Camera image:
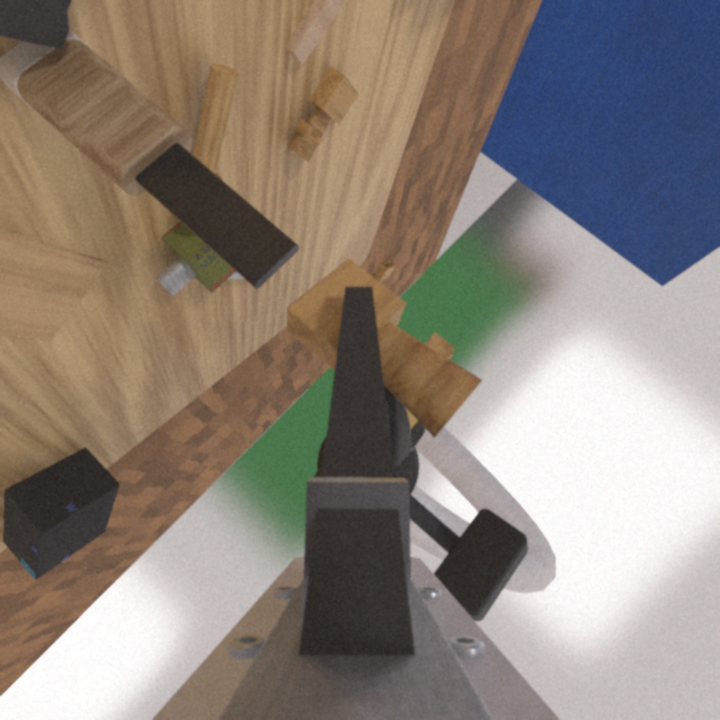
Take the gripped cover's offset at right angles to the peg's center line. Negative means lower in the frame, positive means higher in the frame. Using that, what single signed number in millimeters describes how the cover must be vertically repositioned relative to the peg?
-1.4 mm

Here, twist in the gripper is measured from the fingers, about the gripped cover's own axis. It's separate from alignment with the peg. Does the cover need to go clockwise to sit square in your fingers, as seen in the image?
No

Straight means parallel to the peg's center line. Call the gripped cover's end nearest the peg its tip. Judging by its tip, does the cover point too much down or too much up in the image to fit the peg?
down

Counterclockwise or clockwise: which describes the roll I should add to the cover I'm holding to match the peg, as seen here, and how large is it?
Counterclockwise, 16°.

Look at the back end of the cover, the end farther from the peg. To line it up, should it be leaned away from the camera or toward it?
Away

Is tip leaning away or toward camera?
away
